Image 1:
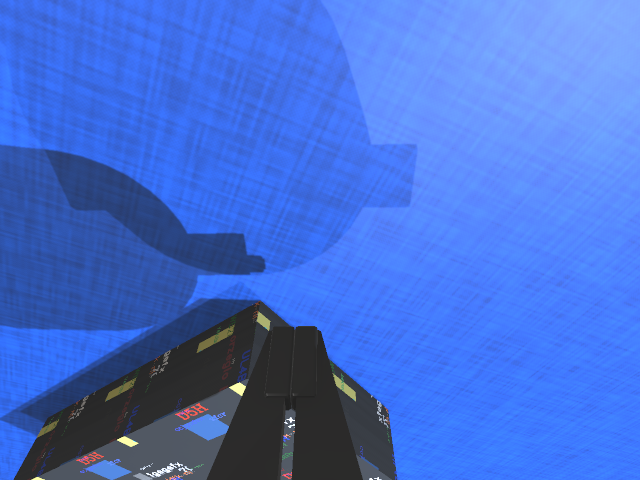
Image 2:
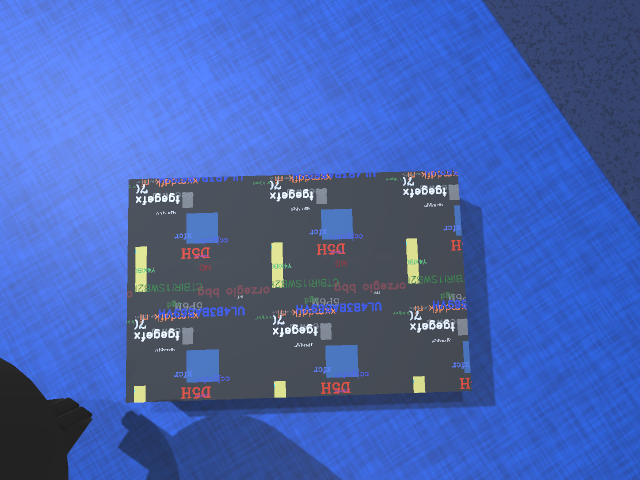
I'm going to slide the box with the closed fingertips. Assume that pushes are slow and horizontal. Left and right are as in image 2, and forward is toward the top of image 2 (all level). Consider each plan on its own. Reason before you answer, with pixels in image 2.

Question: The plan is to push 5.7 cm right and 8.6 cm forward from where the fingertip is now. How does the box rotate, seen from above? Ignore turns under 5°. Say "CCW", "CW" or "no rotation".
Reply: Center of mass: (298, 283)
Path: (75, 412) to (206, 226)
Looking along the push, its line passes 5.1 cm left of the center of mass.
Pushing on the left turns it clockwise.
Answer: CW

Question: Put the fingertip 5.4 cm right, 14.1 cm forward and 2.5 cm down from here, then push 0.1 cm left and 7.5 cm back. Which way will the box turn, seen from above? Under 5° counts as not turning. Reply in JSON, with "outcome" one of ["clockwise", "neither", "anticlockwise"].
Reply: Center of mass: (298, 283)
Path: (212, 131) to (207, 270)
Looking along the push, its line passes 4.8 cm right of the center of mass.
Pushing on the right turns it counterclockwise.
Answer: {"outcome": "anticlockwise"}
